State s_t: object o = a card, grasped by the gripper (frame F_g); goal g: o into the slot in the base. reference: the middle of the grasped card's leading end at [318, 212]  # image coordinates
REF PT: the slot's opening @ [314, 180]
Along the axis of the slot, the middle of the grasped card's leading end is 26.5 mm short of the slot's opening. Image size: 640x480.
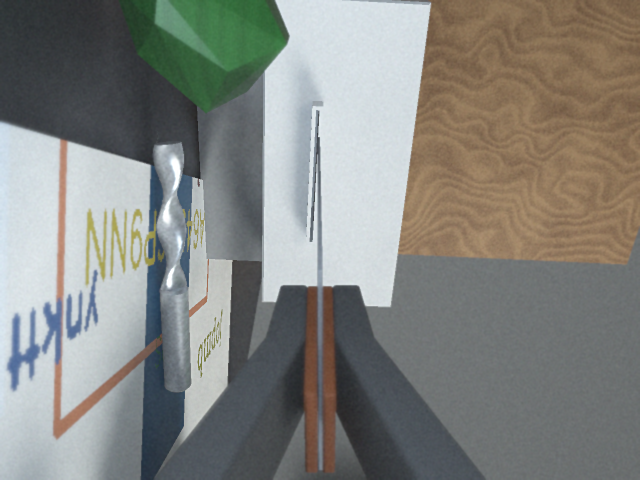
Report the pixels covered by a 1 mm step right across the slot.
2.6

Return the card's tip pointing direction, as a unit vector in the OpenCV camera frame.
[-0.01, -0.46, 0.89]

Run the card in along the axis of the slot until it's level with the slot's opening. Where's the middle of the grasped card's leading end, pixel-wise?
[318, 182]

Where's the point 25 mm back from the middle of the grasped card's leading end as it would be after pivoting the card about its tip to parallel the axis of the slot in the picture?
[318, 248]

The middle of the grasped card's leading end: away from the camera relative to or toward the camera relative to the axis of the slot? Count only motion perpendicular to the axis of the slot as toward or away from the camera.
Away

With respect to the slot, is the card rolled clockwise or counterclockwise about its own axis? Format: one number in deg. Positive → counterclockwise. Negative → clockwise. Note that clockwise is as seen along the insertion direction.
3

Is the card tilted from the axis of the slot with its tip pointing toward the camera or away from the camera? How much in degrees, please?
1° away
